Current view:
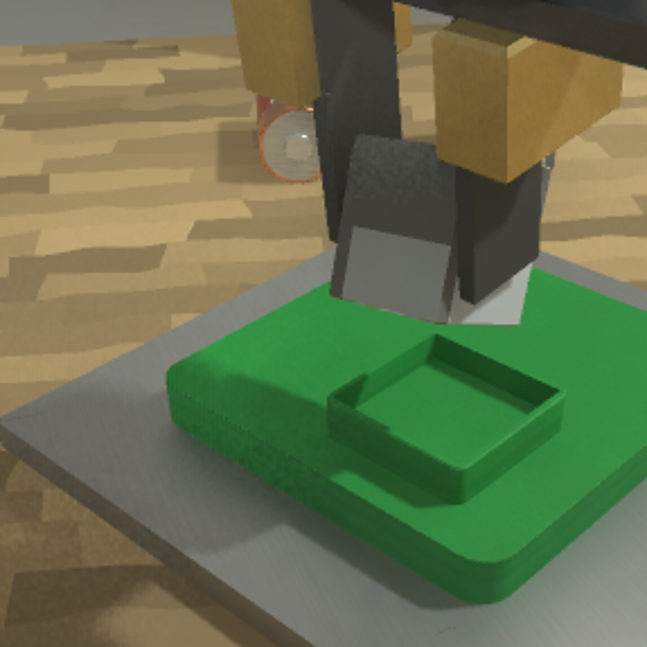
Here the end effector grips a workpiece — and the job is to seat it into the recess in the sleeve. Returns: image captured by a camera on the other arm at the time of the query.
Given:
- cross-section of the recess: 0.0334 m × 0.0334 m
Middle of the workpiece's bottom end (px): (424, 311)
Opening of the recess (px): (446, 393)
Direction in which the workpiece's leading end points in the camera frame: [-0.16, 0.95, 0.28]
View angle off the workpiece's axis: 84.3°
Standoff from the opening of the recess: 23 mm
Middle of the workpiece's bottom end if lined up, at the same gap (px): (452, 297)
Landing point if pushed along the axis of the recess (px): (420, 409)

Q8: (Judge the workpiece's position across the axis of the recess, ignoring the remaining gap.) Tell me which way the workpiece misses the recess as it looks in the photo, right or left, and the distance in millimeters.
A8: Left, 5 millimeters

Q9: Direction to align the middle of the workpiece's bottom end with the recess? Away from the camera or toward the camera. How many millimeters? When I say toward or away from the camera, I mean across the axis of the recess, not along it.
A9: Away, 6 mm

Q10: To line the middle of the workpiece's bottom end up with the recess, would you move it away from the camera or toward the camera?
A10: Away

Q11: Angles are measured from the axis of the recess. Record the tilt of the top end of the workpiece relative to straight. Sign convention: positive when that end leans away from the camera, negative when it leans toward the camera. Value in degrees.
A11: 24.8°

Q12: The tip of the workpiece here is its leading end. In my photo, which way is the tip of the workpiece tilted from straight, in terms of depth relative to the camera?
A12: Toward the camera
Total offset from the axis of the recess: 8 mm
